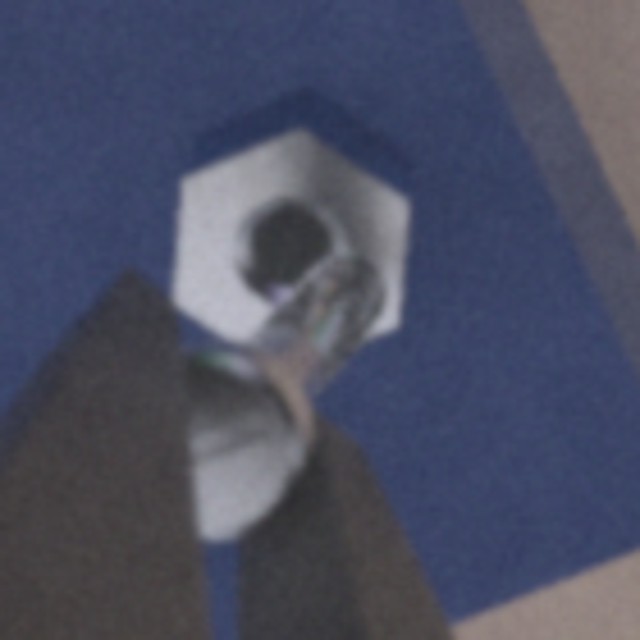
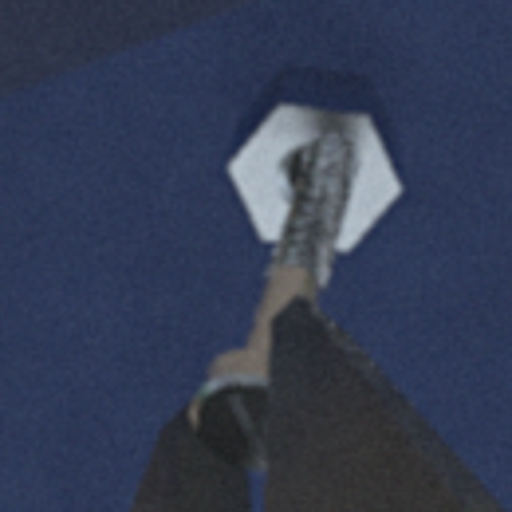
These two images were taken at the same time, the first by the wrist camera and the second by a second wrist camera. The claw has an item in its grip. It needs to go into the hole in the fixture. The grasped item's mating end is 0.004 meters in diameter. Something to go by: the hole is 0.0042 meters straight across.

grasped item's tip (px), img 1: (349, 292)
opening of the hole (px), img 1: (290, 252)
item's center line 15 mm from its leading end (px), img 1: (284, 363)
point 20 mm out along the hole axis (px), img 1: (266, 407)
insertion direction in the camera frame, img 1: [0.10, -0.19, 0.98]
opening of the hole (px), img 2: (314, 178)
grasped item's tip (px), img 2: (335, 152)
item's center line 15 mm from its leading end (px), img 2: (296, 279)
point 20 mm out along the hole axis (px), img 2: (301, 316)
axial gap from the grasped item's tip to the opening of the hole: 1.5 mm
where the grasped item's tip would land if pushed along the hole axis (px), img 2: (335, 143)
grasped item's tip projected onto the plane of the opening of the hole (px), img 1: (350, 282)

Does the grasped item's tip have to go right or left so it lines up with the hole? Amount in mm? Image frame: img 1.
left, 3.1 mm

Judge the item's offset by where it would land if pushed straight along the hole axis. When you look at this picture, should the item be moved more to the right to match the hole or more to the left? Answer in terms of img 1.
left

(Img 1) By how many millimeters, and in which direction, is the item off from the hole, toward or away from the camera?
1.1 mm away from the camera

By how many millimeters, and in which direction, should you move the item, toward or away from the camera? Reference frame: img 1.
1.1 mm toward the camera

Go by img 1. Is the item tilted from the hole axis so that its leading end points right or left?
right

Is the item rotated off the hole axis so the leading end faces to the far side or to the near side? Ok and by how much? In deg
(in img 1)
far side, 6.5°

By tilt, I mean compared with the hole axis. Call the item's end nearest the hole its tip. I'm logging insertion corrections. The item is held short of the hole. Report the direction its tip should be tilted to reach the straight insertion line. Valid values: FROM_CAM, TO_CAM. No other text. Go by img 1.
TO_CAM
